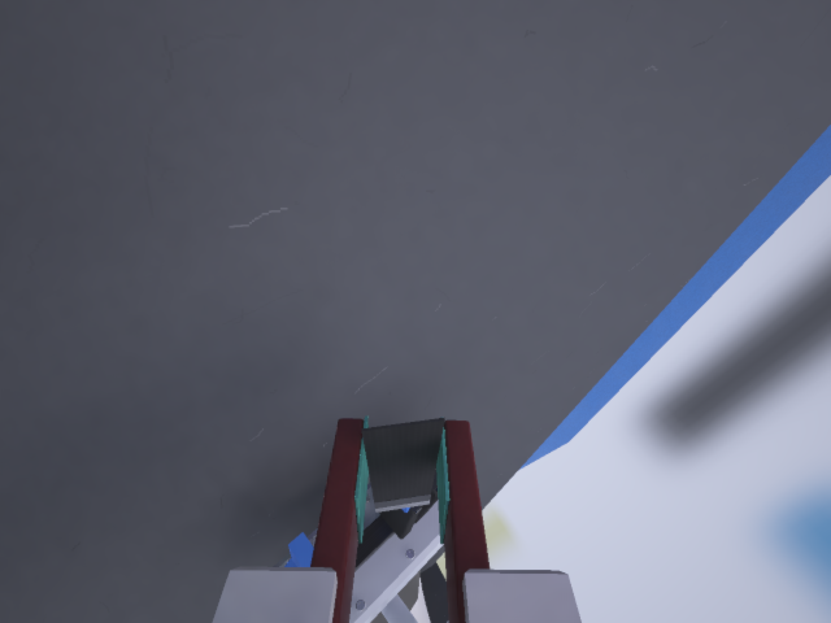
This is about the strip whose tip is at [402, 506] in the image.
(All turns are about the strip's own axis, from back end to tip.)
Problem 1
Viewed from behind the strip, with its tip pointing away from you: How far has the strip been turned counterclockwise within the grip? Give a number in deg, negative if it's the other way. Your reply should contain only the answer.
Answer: 9
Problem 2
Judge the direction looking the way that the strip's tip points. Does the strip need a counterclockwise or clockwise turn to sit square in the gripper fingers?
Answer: Clockwise
